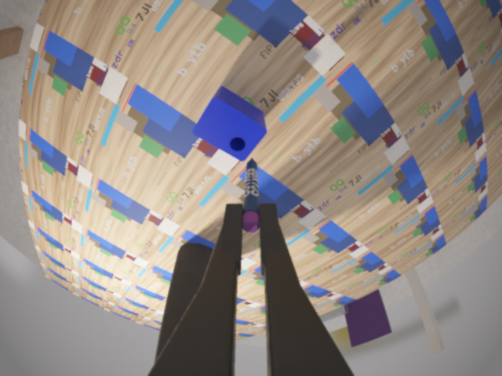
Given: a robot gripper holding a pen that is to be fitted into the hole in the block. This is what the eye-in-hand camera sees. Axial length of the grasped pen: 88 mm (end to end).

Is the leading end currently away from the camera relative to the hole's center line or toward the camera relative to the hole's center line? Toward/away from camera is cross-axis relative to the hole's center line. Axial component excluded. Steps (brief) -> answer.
Leading end at [251, 157], hole at [237, 144]
Gap along the axis ≈ 18.8 mm
Pushed straight in, it lands at [251, 147]
Its miss has a component of 2.5 px away from the camera
Scale that way ≈ 0.98 px/mm
Offset = 2.5 / 0.98 = 2.6 mm
Answer: away
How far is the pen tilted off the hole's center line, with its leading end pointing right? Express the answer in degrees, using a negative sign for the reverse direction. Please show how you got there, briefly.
Leading end at [251, 157]
50 mm back along its center line: [251, 188]
If it were straight, that would be at [252, 197]
The difference has a component of 1.8 px left
At about 1.57 px/mm, that's 1.8 / 1.57 = 1.1 mm
Its tail end leans asin(1.1 / 50) = 1° that way, so its leading end points right
Answer: 1
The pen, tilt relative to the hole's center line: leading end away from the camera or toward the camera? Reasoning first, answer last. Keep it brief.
If it were straight, the pen would be seen about 30° from end-on
It's seen about 22° from end-on
Its tail end leans 30 - 22 = 8° toward the camera, so its leading end points away from the camera
Answer: away
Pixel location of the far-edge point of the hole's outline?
[237, 151]
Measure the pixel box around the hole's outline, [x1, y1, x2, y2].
[229, 137, 245, 151]
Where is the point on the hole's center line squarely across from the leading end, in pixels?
[236, 154]
